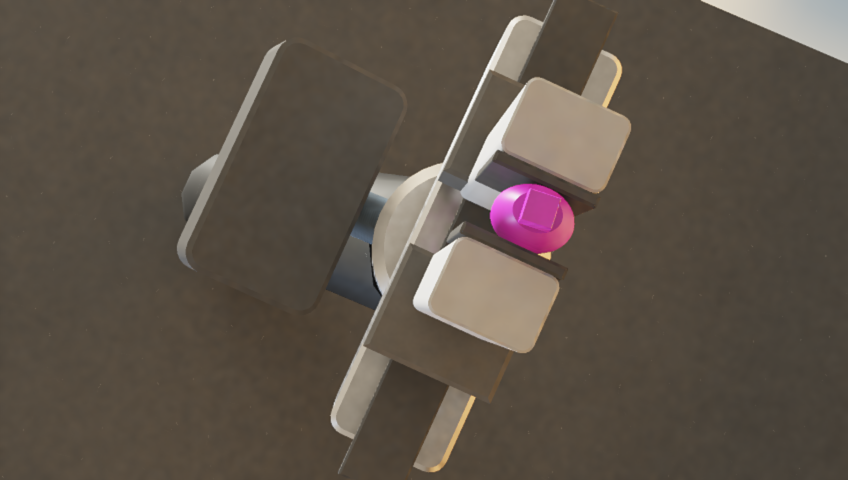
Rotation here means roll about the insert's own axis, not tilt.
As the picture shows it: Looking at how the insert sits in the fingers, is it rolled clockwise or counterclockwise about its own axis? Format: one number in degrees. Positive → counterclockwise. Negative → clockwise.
6
